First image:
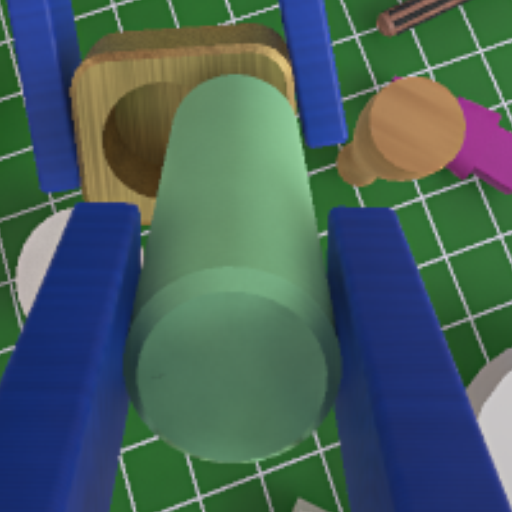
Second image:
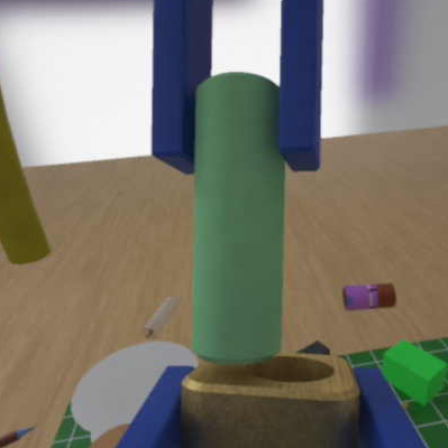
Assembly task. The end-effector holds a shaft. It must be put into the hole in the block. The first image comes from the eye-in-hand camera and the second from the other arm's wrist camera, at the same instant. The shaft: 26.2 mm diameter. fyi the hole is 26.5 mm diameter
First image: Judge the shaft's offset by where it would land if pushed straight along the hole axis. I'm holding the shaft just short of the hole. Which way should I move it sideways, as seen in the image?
Left.
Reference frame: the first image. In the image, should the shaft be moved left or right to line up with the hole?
Left
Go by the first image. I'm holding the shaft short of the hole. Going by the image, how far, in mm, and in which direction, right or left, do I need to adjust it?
14.4 mm, left
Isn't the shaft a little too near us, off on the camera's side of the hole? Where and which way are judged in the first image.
Yes
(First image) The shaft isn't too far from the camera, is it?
No, it isn't.
